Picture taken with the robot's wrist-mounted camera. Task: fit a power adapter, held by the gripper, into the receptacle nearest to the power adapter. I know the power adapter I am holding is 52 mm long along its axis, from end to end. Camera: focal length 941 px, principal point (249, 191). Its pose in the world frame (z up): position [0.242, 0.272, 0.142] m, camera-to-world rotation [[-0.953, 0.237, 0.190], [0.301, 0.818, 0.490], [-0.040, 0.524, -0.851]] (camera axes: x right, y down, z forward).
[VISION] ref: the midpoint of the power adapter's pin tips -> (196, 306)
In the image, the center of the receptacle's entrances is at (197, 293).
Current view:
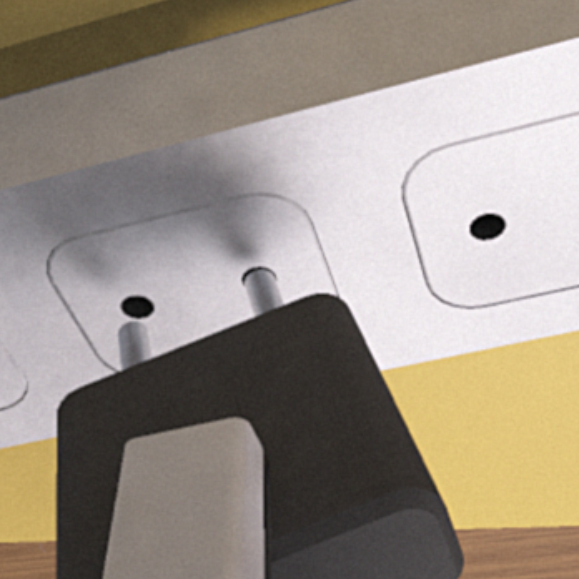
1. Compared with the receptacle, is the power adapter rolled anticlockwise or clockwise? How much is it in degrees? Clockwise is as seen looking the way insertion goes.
Anticlockwise, 1°

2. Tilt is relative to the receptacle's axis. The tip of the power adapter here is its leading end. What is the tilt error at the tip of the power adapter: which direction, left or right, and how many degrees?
Left, 9°

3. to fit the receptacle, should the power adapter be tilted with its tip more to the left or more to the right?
right

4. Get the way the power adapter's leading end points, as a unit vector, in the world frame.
[0.23, 0.01, -0.97]

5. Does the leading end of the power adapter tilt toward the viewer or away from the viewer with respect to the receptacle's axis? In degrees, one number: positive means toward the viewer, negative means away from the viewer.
-12

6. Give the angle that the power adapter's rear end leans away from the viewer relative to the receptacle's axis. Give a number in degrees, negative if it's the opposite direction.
-12

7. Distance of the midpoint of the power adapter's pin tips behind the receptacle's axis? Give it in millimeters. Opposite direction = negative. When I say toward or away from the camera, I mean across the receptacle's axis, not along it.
-4

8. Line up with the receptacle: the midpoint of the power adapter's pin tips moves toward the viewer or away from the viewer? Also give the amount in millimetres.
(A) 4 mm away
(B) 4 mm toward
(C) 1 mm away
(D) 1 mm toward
A

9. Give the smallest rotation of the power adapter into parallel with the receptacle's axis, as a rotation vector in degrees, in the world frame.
[-8, 13, -2]

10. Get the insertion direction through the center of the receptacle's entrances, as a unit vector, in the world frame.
[0.00, -0.13, -0.99]

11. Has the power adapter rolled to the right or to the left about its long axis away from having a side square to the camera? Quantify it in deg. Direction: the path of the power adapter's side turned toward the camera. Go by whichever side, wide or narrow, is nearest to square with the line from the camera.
Left, 10°

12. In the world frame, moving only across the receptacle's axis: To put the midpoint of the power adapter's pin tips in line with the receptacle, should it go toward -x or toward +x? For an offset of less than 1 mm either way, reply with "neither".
+x

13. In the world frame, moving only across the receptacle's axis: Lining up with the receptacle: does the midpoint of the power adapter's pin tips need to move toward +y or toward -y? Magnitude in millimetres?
+y, 3 mm
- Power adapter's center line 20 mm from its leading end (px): (217, 398)
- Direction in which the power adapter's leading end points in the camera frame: [-0.18, -0.45, 0.88]
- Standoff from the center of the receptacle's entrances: 6 mm
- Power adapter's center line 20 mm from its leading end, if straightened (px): (189, 423)
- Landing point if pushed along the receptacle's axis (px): (198, 275)
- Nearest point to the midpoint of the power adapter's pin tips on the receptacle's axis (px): (195, 324)
